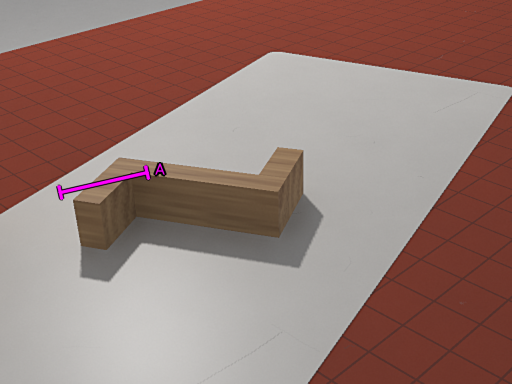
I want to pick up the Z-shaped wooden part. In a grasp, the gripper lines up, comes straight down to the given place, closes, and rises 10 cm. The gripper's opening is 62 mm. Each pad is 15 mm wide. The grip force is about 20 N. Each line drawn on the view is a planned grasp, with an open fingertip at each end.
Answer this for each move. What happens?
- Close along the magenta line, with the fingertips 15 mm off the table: A finger catches its edge, and pushes it aside.
